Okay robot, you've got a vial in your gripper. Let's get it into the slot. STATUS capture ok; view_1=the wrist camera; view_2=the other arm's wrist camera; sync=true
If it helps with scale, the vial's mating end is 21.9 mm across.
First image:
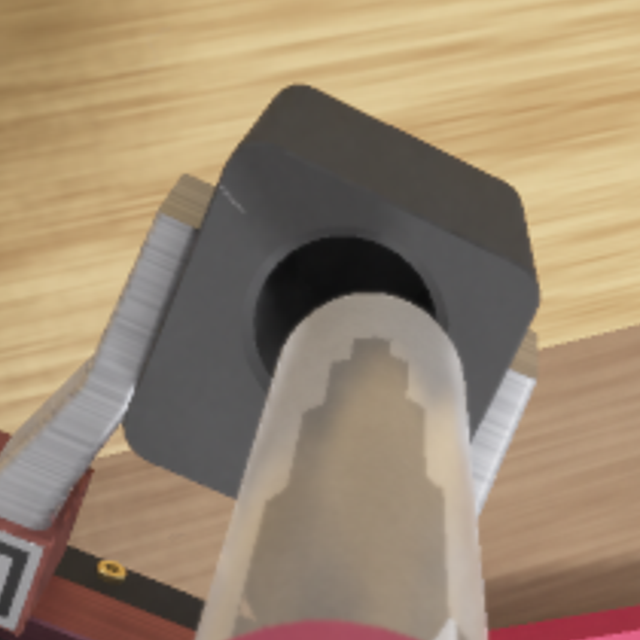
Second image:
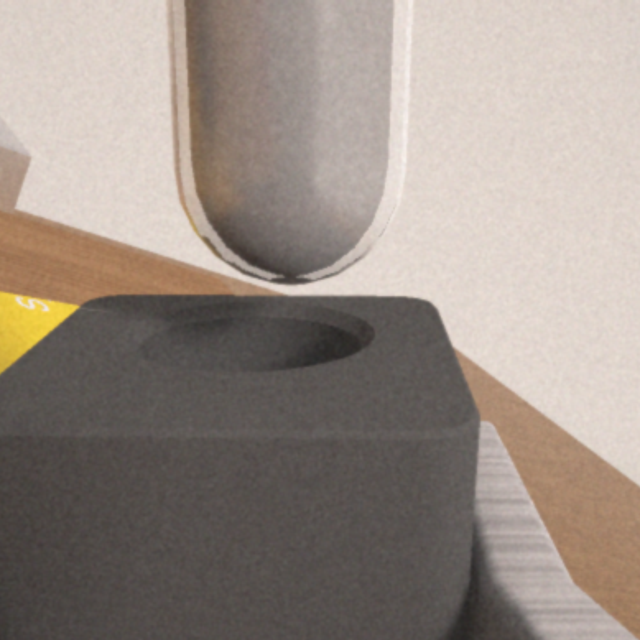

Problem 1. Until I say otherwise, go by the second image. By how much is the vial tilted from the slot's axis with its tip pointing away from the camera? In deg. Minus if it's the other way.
-1
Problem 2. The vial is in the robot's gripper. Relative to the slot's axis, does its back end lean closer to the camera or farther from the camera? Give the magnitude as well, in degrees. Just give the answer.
1° farther
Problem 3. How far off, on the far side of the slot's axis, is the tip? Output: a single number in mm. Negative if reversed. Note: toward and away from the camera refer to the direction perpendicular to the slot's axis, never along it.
-1
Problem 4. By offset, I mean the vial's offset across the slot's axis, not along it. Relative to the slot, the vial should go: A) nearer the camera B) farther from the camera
B
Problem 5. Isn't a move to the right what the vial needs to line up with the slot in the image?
No
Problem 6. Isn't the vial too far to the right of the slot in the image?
Yes
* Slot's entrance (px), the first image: (344, 331)
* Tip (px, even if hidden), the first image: (372, 365)
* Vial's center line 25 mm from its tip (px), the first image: (365, 427)
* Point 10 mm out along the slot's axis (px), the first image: (339, 354)
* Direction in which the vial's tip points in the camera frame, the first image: [-0.02, -0.43, 0.90]
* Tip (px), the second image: (290, 280)
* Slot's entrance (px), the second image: (249, 332)
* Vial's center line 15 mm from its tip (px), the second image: (290, 121)
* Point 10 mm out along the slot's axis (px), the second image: (246, 234)
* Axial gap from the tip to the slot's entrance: 6 mm
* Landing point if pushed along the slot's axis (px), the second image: (291, 334)
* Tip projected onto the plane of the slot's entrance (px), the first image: (374, 352)
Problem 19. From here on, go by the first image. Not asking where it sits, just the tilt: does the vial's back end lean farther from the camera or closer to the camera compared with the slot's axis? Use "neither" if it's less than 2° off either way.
neither
